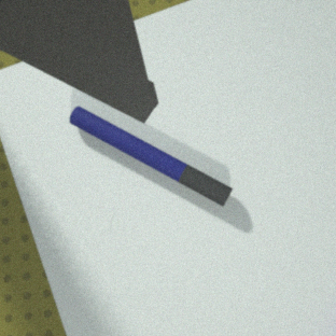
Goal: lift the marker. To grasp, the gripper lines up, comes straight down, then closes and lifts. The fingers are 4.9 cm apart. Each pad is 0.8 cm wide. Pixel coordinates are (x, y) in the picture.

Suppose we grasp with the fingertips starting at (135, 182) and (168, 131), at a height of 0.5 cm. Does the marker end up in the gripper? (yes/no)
yes
